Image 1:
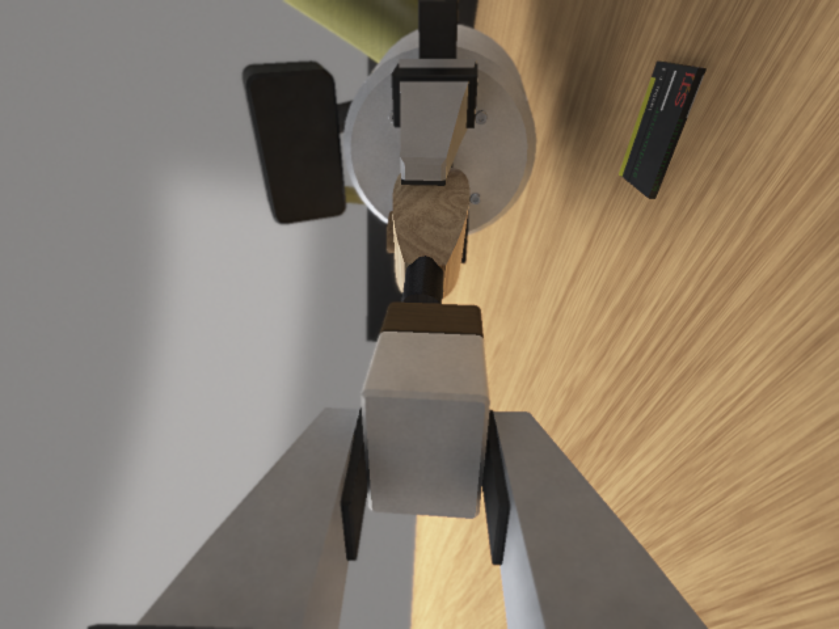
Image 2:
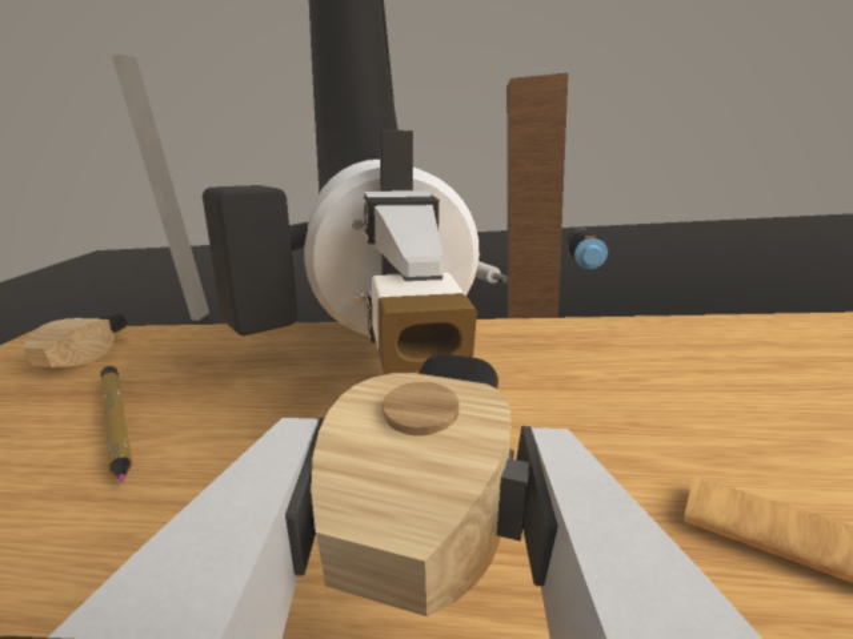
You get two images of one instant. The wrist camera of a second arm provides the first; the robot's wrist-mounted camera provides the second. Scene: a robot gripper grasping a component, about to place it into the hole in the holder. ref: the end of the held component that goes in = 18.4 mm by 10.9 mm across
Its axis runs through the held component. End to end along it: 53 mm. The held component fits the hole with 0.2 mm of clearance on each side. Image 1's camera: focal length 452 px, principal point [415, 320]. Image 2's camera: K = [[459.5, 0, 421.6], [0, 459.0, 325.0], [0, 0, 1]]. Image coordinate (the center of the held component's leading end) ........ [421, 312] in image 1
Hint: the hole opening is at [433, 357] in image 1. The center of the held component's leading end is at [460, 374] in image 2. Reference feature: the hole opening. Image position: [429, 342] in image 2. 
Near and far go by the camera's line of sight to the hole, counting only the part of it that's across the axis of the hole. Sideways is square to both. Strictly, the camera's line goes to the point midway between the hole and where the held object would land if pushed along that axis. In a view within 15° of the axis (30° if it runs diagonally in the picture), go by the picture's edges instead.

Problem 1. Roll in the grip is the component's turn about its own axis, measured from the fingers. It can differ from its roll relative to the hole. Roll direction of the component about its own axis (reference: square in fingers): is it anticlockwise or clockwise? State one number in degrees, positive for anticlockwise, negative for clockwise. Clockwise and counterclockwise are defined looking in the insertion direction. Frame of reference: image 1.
3

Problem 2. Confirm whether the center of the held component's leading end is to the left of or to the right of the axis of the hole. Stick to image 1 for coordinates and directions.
Left

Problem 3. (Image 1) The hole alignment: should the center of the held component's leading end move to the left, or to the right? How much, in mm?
4 mm right

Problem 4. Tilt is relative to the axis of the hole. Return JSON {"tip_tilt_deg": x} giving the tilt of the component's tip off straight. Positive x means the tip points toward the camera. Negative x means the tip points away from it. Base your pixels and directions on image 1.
{"tip_tilt_deg": -29}

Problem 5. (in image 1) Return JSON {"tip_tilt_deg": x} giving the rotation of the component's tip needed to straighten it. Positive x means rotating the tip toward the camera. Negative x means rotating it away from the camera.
{"tip_tilt_deg": 29}

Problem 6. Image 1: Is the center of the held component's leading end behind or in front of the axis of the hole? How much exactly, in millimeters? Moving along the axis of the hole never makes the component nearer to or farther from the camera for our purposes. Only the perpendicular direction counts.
2 mm behind

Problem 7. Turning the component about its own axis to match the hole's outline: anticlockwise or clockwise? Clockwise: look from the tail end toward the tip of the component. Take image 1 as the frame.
Clockwise

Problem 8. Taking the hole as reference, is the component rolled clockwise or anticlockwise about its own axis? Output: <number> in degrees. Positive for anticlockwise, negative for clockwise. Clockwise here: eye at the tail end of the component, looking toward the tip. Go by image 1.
3
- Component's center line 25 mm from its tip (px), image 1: [428, 246]
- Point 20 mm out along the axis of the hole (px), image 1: [437, 317]
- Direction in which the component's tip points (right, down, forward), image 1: [-0.09, 0.83, -0.55]
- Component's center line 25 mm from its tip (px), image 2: [430, 443]
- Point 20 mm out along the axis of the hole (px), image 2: [446, 379]
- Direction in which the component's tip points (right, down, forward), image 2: [0.30, -0.43, 0.85]
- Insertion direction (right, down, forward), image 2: [-0.19, -0.43, 0.88]
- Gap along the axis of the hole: 26 mm
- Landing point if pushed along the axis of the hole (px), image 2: [436, 327]
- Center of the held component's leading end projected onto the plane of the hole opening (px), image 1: [412, 363]

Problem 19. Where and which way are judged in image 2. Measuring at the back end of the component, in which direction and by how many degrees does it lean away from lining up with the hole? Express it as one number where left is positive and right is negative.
+26°
